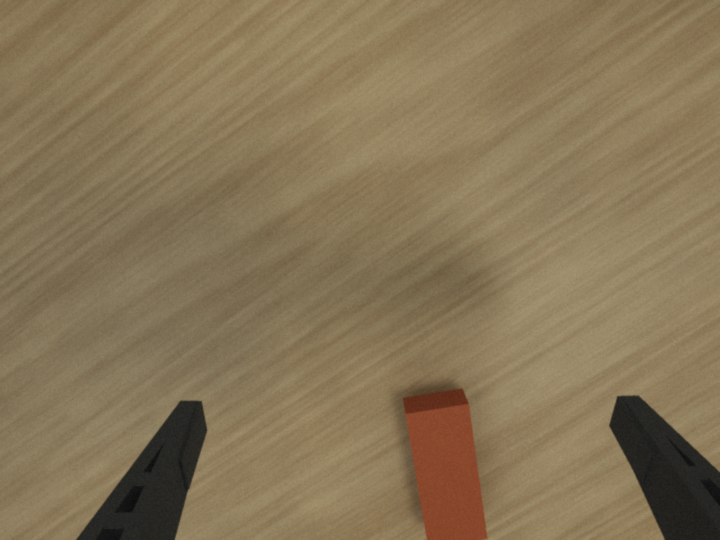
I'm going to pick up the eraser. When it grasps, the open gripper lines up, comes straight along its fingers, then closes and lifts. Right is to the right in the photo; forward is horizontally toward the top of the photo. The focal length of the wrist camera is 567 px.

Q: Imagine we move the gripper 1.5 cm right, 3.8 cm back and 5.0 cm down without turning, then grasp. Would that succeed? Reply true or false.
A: true
